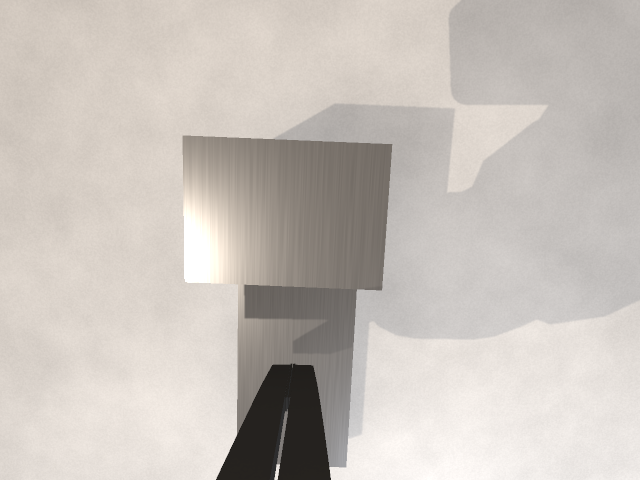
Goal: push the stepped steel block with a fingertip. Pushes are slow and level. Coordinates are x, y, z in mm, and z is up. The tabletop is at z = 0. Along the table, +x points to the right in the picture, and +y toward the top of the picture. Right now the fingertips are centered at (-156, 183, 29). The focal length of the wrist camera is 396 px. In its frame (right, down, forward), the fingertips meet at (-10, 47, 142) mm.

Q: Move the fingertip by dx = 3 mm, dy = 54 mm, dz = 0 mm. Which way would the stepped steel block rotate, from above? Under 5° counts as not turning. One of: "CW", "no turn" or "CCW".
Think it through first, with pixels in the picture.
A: The push goes from (293, 369) to (300, 221).
In the picture, it goes mostly up.
The center of mass is at (296, 270).
The push's line passes through the center of mass.
Pushing up, through the center of mass, slides it with almost no turn.
Answer: no turn

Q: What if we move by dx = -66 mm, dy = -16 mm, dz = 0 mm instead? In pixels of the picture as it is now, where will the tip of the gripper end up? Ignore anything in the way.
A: (114, 409)

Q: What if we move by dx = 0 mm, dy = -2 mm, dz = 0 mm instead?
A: (293, 374)

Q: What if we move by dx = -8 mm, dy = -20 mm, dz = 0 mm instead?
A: (271, 419)

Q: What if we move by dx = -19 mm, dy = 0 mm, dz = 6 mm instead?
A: (236, 378)

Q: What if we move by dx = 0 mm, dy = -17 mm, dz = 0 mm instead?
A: (293, 412)
